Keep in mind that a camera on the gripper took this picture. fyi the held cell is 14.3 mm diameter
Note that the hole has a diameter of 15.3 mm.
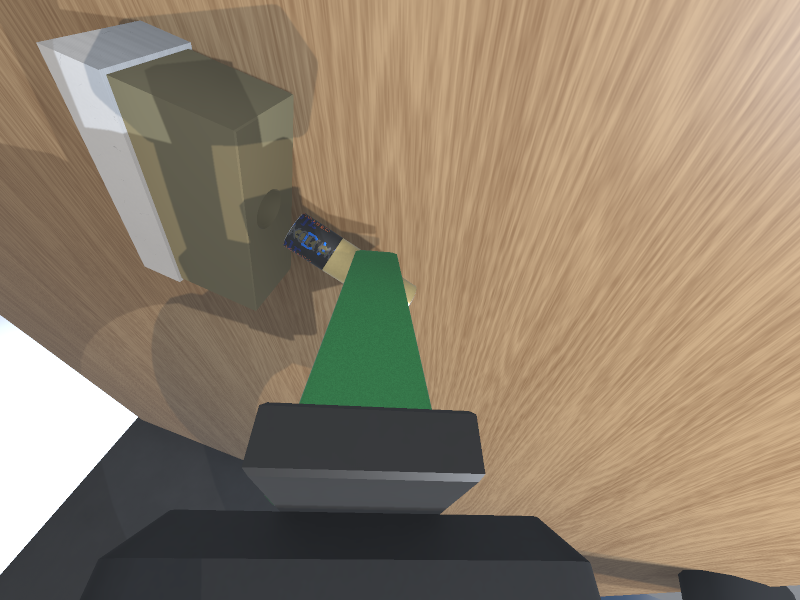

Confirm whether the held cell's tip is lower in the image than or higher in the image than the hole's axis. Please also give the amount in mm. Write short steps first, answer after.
Leading end at (293, 228), hole at (269, 209)
Gap along the axis ≈ 10.3 mm
Pushed straight in, it lands at (267, 217)
Its miss has a component of 8.3 px toward the bottom of the picture
Scale that way ≈ 2.79 px/mm
Offset = 8.3 / 2.79 = 3.0 mm
=> lower, 3.0 mm

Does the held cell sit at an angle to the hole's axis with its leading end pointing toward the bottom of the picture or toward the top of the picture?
up

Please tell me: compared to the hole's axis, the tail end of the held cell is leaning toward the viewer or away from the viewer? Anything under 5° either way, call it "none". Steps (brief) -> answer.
If it were straight, the held cell would be seen about 70° from end-on
It's seen about 82° from end-on
Its tail end leans 82 - 70 = 12° away from the viewer, so its leading end points toward the viewer
=> away
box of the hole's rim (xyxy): [256, 188, 280, 229]
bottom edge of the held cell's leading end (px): (282, 245)
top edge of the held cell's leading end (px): (304, 212)
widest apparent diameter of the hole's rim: 43 px
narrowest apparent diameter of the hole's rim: 19 px
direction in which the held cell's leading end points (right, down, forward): [-0.82, -0.53, -0.21]
